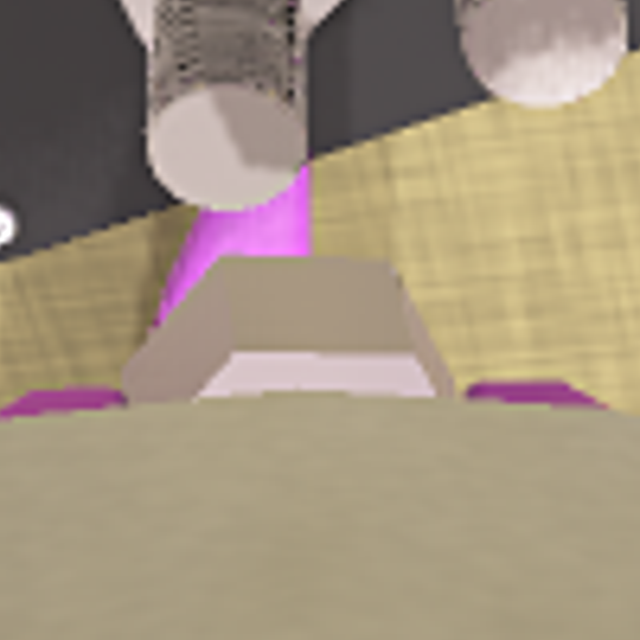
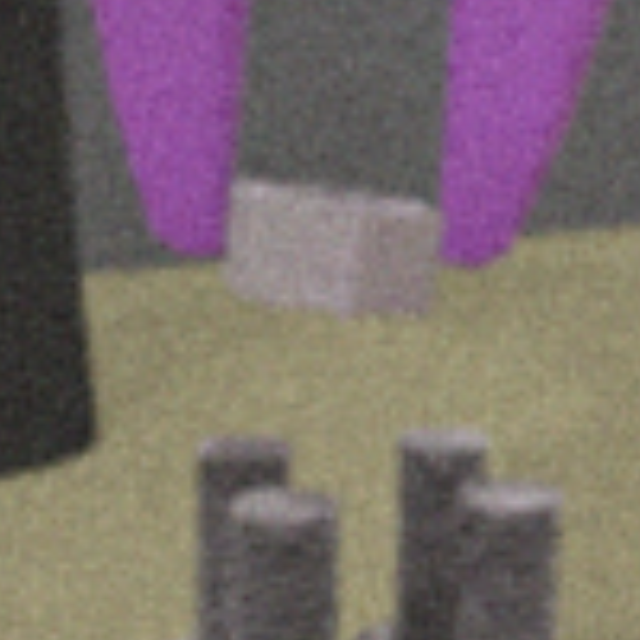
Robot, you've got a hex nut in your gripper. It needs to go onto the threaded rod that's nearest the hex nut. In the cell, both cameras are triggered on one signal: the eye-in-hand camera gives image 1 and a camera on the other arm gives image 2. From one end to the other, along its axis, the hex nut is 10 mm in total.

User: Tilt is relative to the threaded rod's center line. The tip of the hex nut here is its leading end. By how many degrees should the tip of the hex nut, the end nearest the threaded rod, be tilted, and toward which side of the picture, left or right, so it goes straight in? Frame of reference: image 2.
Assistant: 6° to the right
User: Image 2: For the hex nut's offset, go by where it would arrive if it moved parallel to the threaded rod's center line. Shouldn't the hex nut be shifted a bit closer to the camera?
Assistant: No
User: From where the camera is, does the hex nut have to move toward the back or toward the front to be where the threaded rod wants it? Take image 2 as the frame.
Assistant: back
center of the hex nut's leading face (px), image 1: (287, 370)
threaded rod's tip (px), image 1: (226, 150)
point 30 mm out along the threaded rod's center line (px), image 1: (223, 428)
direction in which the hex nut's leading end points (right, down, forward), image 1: [-0.09, -0.50, 0.86]
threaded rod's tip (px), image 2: (286, 501)
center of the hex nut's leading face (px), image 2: (325, 298)
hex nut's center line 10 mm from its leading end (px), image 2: (337, 200)
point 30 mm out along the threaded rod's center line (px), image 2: (289, 215)
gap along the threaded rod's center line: 2.19 cm
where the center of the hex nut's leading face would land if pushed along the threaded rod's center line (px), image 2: (321, 509)
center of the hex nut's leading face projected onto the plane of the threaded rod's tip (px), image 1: (283, 174)
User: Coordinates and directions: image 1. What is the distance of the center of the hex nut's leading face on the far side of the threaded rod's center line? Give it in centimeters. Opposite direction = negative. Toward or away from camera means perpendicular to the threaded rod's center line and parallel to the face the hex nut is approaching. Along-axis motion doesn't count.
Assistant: +0.22
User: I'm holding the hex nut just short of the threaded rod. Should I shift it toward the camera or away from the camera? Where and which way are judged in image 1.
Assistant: I should shift it toward the camera.
